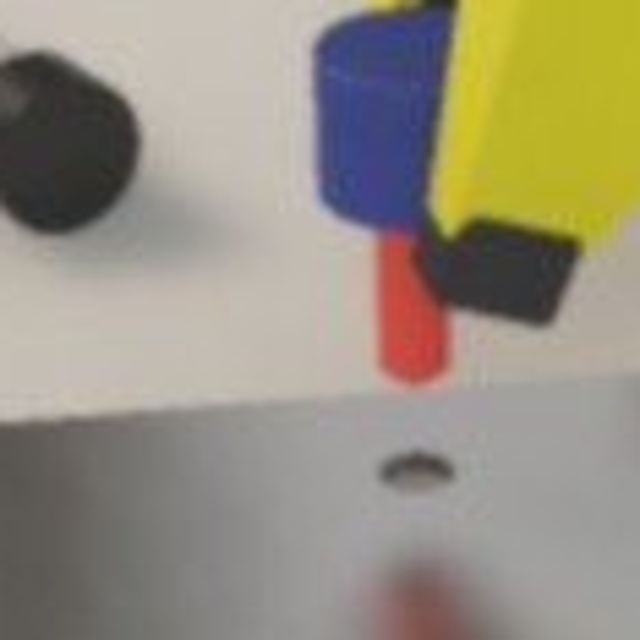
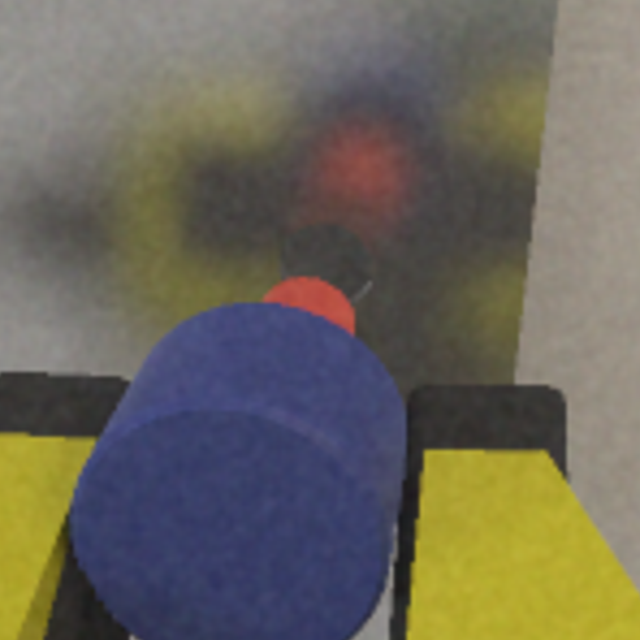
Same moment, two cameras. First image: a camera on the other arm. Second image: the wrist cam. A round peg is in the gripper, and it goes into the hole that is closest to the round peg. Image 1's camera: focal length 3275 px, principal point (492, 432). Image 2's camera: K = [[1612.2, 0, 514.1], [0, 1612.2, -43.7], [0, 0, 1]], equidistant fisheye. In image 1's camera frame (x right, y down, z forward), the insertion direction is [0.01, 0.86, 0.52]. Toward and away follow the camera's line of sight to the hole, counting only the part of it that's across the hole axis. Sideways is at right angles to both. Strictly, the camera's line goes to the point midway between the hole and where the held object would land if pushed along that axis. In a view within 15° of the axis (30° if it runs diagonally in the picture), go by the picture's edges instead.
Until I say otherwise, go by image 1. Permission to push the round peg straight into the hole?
Yes. It's lined up and straight, so push it straight in.

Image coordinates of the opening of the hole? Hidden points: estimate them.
(417, 472)

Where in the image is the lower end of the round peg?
(414, 371)

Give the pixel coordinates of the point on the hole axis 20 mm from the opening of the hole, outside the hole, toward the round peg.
(413, 288)

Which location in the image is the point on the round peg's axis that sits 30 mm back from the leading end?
(409, 80)

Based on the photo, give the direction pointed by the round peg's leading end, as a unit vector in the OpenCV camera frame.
[0.01, 0.86, 0.52]

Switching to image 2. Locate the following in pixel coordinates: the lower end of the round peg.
(308, 318)

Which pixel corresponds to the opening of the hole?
(325, 267)

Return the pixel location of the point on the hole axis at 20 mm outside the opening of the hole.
(289, 367)

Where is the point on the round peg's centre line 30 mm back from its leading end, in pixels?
(237, 515)

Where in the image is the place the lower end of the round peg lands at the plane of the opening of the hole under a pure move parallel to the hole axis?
(326, 267)

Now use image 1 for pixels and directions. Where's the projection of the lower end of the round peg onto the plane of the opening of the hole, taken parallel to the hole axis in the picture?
(417, 472)
